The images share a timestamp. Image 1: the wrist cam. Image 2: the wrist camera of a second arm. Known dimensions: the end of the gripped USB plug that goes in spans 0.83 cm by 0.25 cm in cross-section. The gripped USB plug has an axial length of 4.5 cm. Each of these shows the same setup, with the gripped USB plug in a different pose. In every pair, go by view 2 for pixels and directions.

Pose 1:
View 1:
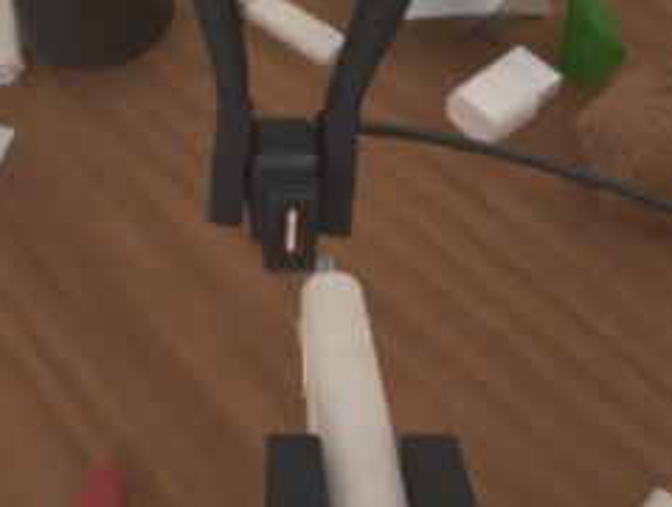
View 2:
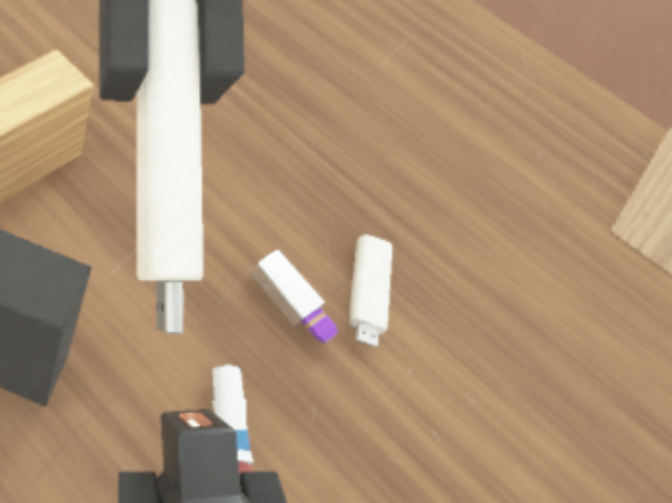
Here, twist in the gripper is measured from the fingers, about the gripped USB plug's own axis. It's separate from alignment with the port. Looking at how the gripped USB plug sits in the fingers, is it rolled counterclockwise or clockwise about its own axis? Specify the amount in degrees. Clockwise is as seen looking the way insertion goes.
0°
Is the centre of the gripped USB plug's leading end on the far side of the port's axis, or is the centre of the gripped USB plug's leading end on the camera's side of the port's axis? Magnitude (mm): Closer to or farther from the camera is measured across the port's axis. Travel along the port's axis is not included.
1.2 mm to the camera's side
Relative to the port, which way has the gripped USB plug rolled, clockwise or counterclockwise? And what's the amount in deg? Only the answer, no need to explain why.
2° counterclockwise
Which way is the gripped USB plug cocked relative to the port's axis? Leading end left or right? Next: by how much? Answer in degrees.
3° left
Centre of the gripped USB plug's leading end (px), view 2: (169, 331)

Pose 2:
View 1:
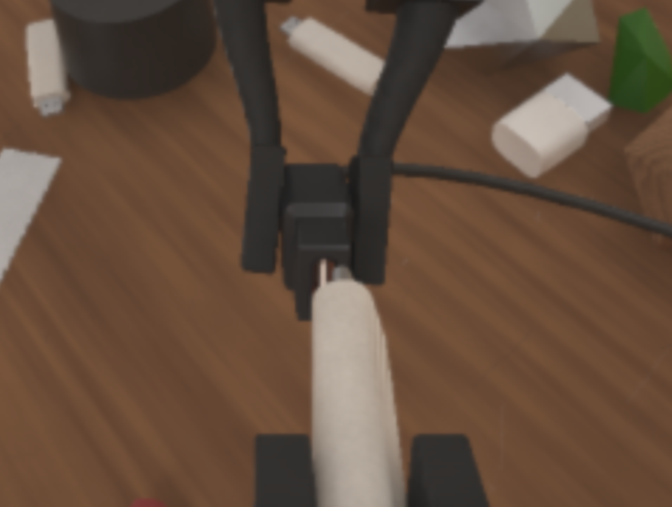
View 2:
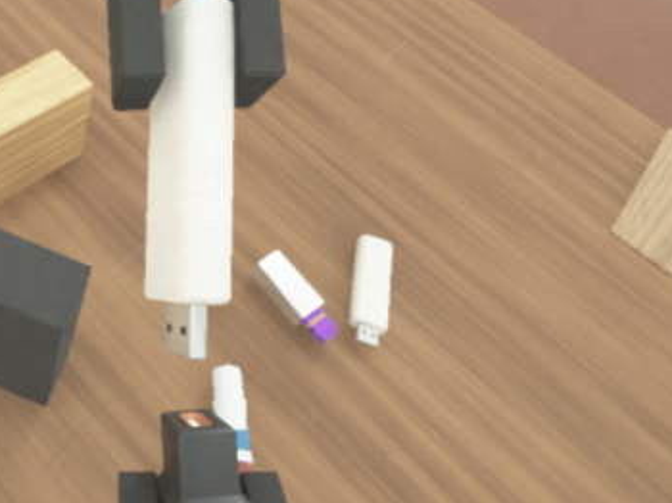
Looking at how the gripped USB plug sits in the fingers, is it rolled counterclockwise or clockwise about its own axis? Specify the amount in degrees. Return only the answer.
18° counterclockwise
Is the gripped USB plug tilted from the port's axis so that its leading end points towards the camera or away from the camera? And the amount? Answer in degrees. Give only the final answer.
1° away
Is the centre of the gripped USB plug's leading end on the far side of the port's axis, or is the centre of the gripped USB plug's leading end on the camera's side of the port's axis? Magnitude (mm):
6.0 mm to the camera's side
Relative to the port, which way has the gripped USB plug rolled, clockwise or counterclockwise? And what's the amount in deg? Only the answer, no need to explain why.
18° counterclockwise
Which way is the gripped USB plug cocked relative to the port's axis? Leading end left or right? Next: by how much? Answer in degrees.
5° left
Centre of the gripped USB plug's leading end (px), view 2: (184, 355)

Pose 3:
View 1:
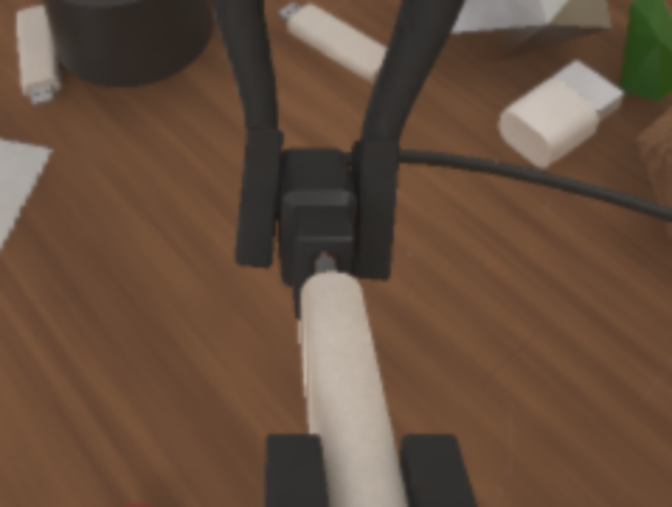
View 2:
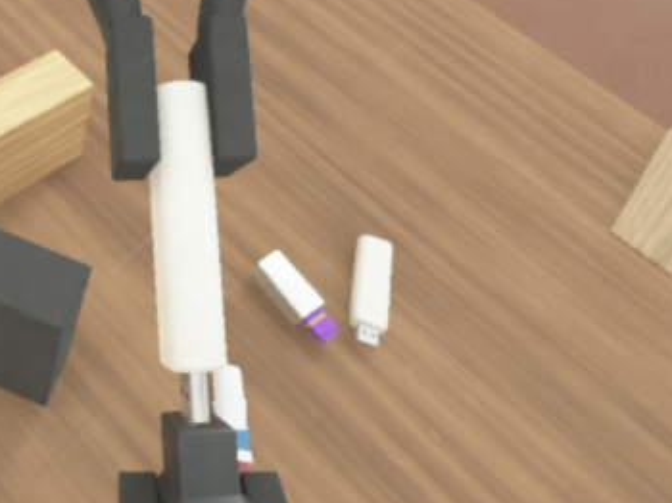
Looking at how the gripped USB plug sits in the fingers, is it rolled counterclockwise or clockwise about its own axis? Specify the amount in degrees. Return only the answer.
0°
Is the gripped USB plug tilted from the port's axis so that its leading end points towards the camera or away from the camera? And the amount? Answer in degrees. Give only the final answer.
0°
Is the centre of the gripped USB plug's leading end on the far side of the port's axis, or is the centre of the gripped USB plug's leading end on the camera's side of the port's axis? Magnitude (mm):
0.0 mm
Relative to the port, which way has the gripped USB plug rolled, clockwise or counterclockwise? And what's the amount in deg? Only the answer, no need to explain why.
0°
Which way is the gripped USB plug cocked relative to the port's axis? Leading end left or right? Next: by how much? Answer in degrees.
0°
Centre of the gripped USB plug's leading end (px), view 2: (195, 418)

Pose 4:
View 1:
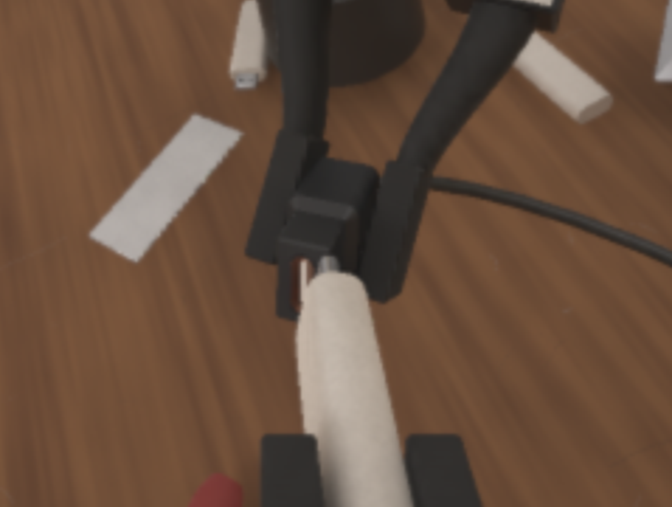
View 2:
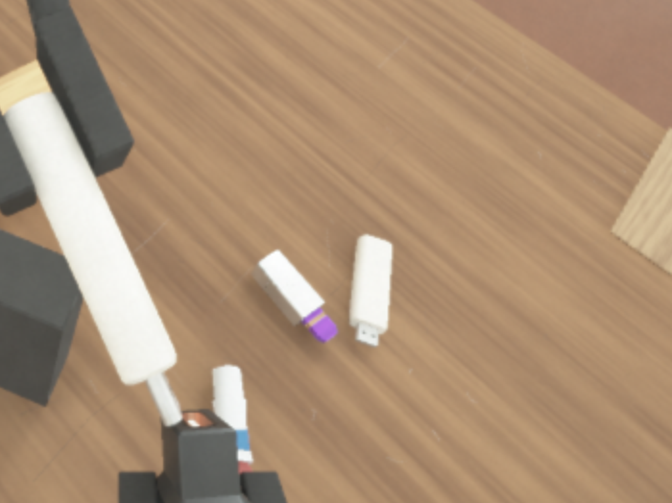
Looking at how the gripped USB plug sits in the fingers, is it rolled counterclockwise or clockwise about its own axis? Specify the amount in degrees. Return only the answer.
9° clockwise
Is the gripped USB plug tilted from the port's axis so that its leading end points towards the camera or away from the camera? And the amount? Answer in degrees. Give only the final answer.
4° away
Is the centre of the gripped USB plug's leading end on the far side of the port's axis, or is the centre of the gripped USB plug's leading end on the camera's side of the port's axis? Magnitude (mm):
3.0 mm to the camera's side
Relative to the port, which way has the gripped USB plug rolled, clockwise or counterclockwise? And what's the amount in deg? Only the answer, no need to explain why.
9° clockwise
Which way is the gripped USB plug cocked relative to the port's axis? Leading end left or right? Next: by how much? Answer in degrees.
22° right
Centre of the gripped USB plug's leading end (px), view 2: (173, 416)

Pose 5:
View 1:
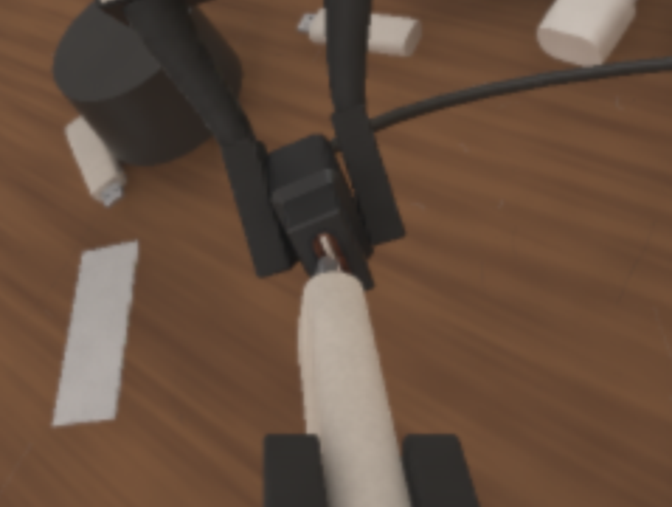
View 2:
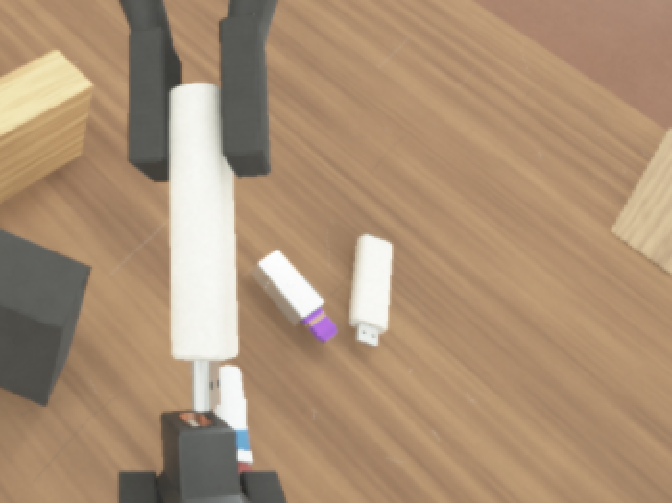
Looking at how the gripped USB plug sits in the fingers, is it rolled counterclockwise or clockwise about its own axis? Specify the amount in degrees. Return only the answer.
5° clockwise
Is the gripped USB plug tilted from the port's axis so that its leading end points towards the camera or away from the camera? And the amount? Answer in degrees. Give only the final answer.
3° towards
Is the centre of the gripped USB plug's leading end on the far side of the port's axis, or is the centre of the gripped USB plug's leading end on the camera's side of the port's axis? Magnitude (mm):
2.3 mm to the far side
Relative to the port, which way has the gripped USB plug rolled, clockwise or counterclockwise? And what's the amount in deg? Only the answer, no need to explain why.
28° clockwise
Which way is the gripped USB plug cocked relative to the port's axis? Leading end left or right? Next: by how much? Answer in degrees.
3° left
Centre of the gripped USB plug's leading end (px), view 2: (206, 408)

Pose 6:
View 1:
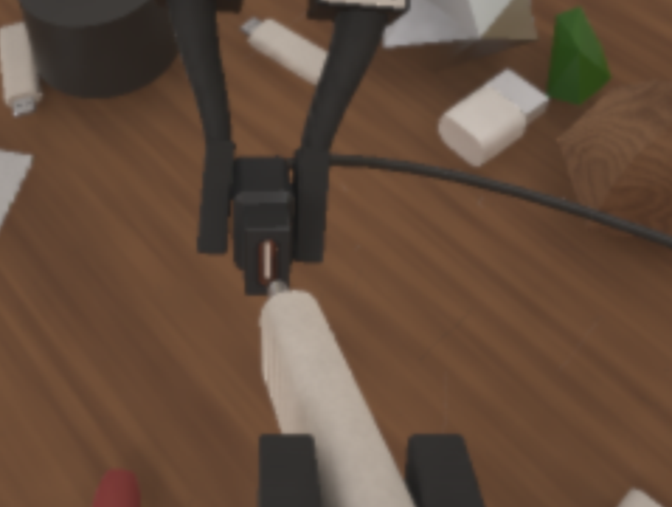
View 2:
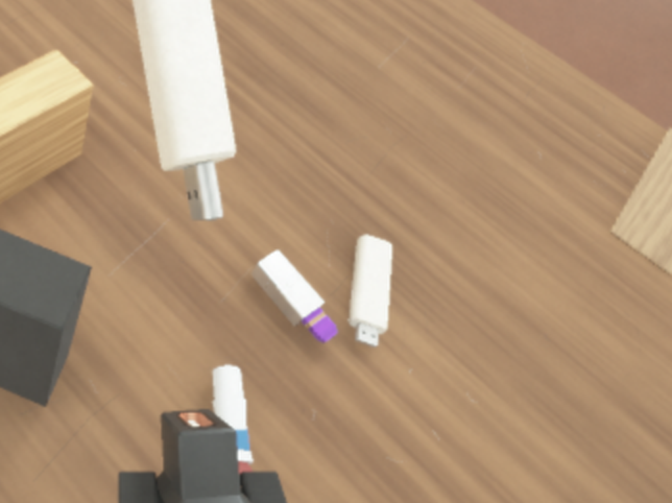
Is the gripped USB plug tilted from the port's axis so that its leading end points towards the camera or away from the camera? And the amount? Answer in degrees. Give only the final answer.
8° away
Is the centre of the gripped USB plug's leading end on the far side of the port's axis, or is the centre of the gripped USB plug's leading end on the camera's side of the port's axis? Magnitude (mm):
10.7 mm to the camera's side
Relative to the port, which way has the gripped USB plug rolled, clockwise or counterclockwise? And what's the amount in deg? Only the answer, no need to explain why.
0°
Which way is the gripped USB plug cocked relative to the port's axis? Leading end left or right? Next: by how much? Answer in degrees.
6° right
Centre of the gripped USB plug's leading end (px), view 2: (207, 219)
